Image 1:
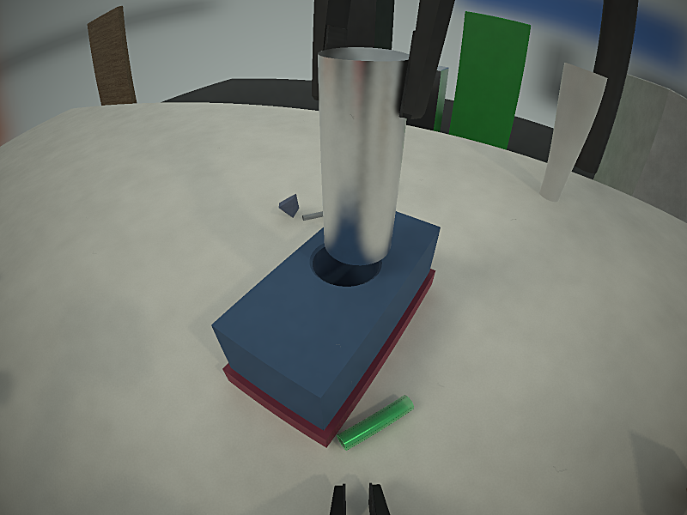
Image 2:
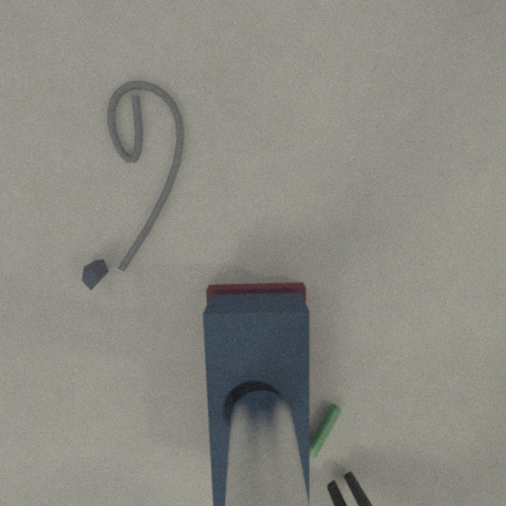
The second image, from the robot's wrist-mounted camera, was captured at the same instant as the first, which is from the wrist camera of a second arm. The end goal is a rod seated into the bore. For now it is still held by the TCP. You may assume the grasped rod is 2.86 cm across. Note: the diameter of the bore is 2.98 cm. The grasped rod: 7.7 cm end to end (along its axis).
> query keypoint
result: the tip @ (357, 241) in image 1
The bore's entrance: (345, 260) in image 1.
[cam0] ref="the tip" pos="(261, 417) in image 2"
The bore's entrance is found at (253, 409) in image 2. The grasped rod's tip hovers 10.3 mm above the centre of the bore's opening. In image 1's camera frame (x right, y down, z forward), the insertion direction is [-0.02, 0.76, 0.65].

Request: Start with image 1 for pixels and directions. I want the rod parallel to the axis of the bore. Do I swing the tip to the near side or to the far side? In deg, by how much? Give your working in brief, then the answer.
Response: If it were straight, the rod would be seen about 52° from end-on
It's seen about 48° from end-on
Its back end leans 52 - 48 = 4° to the near side, so its tip points to the far side
=> 4° to the near side
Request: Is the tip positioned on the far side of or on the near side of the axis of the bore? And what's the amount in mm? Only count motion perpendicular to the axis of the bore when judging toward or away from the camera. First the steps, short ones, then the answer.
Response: Image 1: tip at (357, 241), bore at (345, 260)
Image 2: tip at (261, 417), bore at (253, 409)
Let g be the gap along the axis, d the offset away from image 1's camera, and s the offset to the right in image 1
s ≈ 4.8 mm
In image 1 it looks 8.4 mm out along the axis: 0.75 g + 0.66 d - 0.01 s = 8.4
In image 2 it looks 3.0 mm out along the axis: 0.57 g - 0.71 d - 0.43 s = 3.0
Solving: g = 10.3 mm, d = 1.1 mm
=> 1.1 mm to the far side
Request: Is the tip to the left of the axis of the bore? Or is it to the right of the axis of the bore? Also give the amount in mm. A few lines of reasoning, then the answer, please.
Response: Tip at (357, 241), bore at (345, 260)
Gap along the axis ≈ 10.3 mm
Pushed straight in, it lands at (356, 259)
Its miss has a component of 10.8 px right
Scale that way ≈ 2.24 px/mm
Offset = 10.8 / 2.24 = 4.8 mm
=> 4.8 mm right
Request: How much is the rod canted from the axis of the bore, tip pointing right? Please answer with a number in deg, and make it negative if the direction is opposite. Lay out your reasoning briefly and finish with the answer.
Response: Tip at (357, 241)
50 mm back along its center line: (362, 131)
If it were straight, that would be at (364, 127)
The difference has a component of 1.7 px left
At about 2.93 px/mm, that's 1.7 / 2.93 = 0.6 mm
Its back end leans asin(0.6 / 50) = 1° that way, so its tip points right
=> 1
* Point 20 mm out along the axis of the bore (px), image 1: (347, 223)
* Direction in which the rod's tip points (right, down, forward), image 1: [-0.01, 0.71, 0.70]
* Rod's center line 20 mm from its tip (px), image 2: (263, 451)
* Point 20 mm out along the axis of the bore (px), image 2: (253, 438)
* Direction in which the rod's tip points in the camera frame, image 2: [-0.02, -0.23, 0.97]
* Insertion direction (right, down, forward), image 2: [0.01, -0.16, 0.99]
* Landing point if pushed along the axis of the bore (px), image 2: (261, 403)
